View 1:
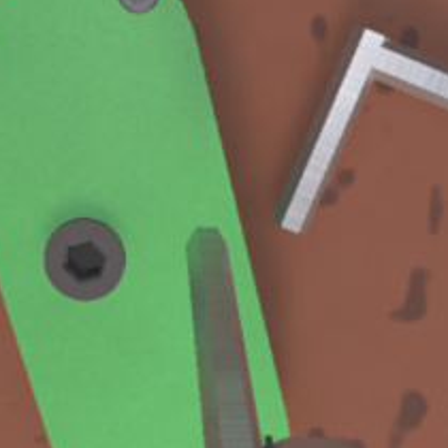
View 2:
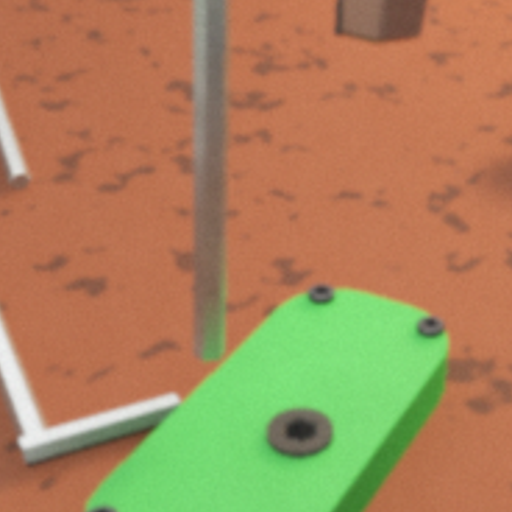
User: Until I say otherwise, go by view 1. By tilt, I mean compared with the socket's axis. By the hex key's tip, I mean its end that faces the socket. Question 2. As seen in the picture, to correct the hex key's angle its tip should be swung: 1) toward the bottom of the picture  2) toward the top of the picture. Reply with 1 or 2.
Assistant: 1

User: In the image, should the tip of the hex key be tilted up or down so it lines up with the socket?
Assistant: down

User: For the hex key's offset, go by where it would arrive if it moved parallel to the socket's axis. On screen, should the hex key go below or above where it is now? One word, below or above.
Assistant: below

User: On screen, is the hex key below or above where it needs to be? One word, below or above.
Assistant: above

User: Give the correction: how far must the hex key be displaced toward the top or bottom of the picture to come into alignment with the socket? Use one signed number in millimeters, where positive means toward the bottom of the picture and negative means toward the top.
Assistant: +4.3 mm

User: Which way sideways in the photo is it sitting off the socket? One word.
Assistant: right

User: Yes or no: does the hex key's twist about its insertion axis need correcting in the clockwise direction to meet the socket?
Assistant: No

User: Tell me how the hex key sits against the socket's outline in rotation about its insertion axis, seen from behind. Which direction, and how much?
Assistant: Clockwise, 15 degrees

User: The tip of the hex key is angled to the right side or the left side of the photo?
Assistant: It is angled to the left side.

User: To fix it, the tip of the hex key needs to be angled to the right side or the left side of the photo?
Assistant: It needs to be angled to the right side.

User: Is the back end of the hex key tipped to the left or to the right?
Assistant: right
